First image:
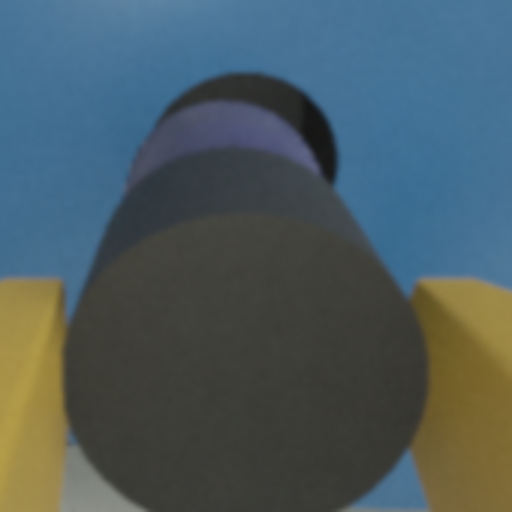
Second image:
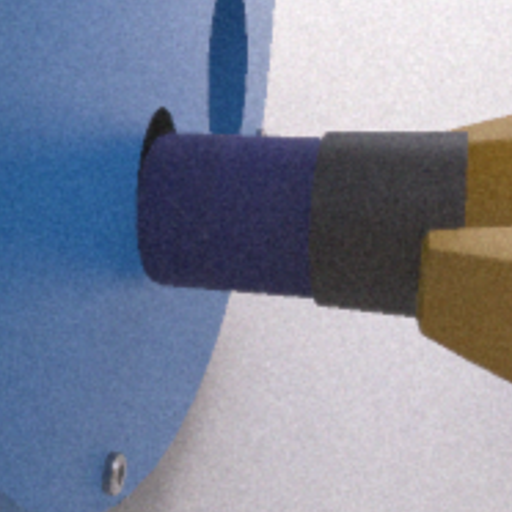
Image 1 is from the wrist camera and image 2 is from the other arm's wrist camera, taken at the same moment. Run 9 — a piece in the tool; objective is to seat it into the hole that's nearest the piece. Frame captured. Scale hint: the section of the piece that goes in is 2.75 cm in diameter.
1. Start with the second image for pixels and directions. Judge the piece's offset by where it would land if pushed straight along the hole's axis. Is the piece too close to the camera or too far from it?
Too close
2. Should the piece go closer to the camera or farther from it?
Farther
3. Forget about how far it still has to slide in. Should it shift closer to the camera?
No
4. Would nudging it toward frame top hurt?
No
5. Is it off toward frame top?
No
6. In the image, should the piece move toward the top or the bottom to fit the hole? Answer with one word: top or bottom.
top
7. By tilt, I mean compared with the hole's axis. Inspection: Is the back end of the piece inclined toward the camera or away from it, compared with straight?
The back end is inclined 3° toward the camera.
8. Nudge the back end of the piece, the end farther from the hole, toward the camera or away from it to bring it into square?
Away from it
